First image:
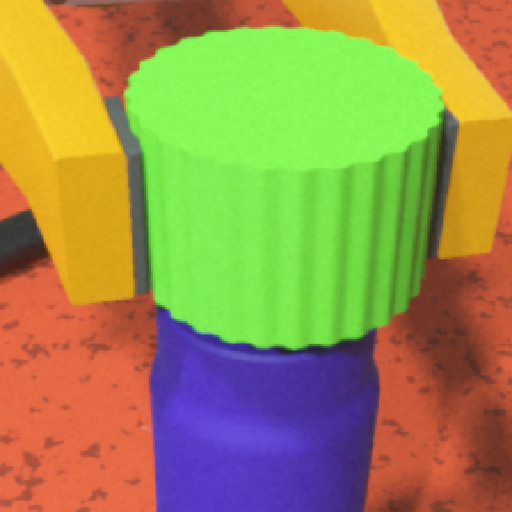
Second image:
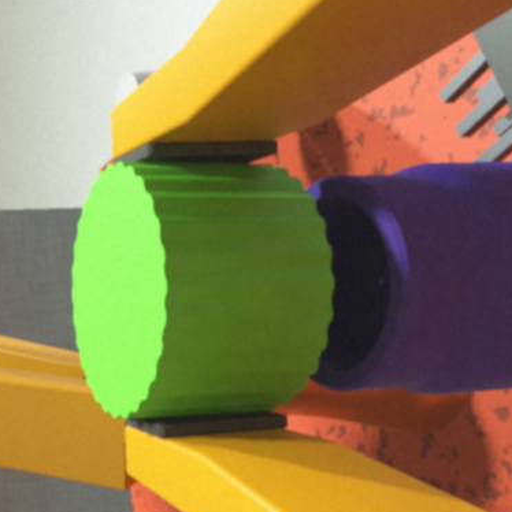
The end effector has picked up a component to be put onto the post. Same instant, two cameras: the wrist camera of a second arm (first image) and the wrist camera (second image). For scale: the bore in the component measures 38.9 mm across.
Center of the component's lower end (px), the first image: (283,261)
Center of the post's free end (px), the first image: (268,290)
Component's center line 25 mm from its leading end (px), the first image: (285,106)
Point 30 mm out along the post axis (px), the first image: (274,115)
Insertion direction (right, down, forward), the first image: [-0.07, 0.71, 0.70]
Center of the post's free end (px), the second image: (328,284)
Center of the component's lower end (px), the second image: (256,288)
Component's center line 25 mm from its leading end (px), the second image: (124,291)
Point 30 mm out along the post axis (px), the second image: (165,292)
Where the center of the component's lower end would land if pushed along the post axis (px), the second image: (305,286)
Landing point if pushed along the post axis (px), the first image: (280,313)

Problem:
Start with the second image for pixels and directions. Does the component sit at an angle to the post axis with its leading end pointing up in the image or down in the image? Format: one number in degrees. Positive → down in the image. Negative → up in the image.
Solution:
+1

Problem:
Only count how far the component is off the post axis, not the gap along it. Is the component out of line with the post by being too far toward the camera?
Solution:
No

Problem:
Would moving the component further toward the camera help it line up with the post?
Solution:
Yes

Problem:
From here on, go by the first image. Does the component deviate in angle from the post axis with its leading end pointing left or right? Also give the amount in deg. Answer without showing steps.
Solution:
Right, 1°

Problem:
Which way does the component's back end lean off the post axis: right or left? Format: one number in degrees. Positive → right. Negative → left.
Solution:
-1
